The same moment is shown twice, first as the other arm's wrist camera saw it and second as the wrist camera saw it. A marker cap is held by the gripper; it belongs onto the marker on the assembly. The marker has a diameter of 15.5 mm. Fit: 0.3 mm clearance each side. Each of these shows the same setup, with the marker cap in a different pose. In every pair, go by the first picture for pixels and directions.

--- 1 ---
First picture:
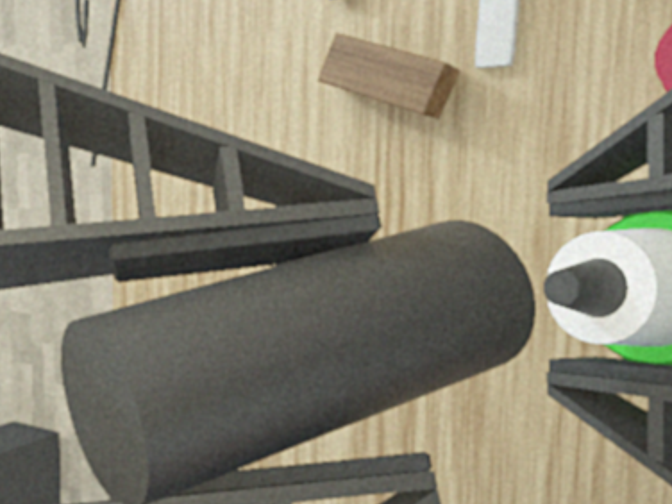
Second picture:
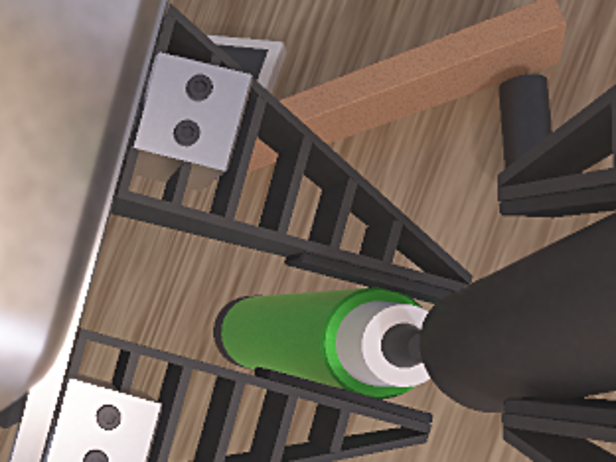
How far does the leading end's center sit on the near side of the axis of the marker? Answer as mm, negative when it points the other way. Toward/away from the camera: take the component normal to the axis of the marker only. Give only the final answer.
-2.3
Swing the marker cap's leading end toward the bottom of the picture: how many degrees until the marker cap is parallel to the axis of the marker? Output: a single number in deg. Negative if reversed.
13
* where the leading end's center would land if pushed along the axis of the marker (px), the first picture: x=543, y=294
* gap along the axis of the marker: 13.1 mm

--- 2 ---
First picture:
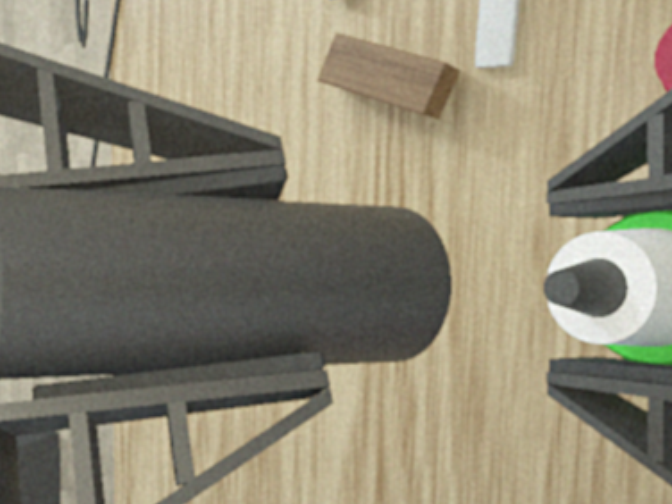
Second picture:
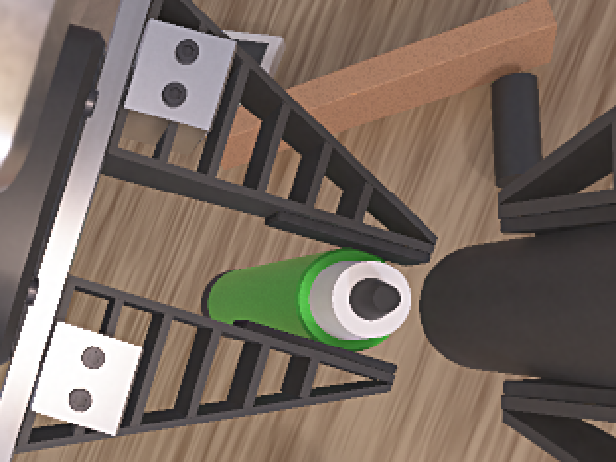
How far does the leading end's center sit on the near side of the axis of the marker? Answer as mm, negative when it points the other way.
-4.4
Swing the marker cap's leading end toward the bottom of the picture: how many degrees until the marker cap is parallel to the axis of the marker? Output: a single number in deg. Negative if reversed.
0
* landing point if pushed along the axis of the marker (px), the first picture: x=528, y=284
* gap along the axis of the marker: 22.0 mm

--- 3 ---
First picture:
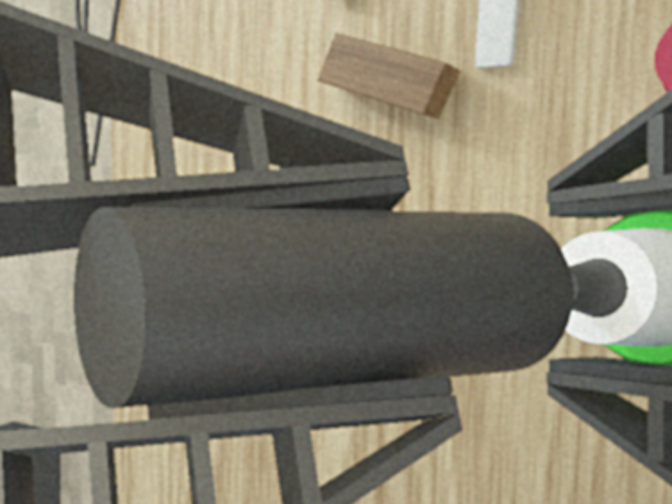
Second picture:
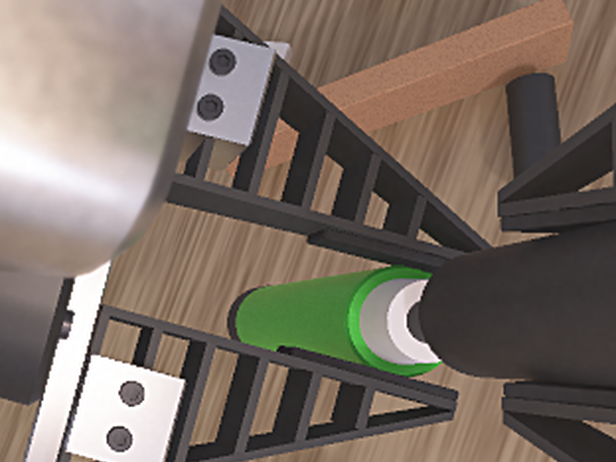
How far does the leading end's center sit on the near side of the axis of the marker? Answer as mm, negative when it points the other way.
1.5
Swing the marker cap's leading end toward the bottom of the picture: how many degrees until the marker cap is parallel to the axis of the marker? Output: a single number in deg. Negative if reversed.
2
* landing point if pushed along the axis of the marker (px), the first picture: x=572, y=291
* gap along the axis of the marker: 11.8 mm

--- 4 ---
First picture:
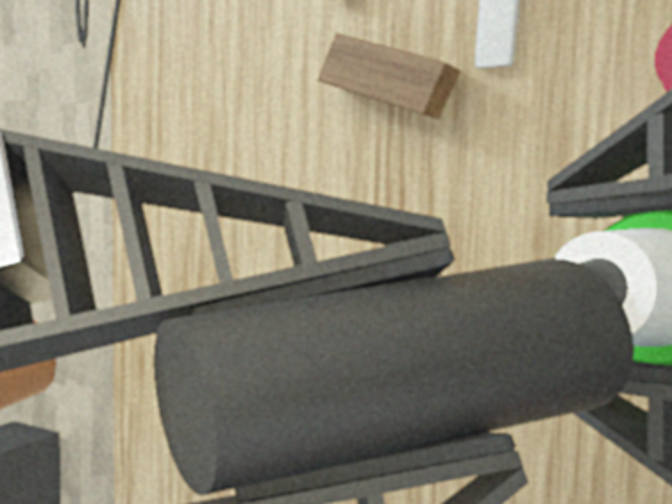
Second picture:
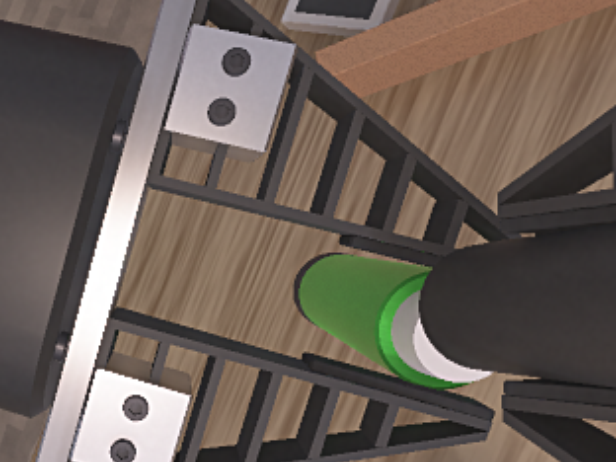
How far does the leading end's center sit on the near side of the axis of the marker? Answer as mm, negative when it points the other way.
1.6
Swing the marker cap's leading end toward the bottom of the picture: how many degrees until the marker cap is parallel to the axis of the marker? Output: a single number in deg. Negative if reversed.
8
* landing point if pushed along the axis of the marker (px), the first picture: x=574, y=333
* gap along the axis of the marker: 1.8 mm
